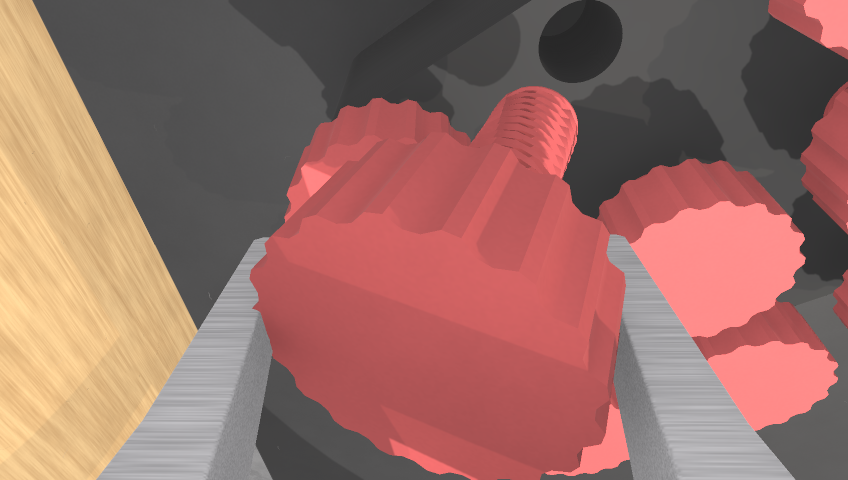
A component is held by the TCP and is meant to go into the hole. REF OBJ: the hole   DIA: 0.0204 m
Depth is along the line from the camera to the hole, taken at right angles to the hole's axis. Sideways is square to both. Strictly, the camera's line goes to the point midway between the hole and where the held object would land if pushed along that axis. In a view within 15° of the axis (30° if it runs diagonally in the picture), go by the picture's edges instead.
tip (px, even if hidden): (535, 125)
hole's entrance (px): (580, 43)
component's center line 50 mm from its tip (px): (466, 259)
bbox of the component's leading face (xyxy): [497, 87, 576, 161]
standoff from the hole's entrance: 23 mm
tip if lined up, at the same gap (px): (603, 78)
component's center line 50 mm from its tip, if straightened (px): (585, 275)
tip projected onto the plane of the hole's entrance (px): (521, 86)
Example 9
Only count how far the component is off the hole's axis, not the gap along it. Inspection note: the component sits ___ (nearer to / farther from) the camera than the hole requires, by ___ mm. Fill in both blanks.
Farther from, 2 mm
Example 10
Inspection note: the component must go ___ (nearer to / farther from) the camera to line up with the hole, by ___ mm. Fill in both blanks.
Nearer to, 2 mm
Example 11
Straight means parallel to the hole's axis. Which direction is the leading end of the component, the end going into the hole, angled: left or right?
right
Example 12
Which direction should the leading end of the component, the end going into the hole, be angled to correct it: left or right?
left
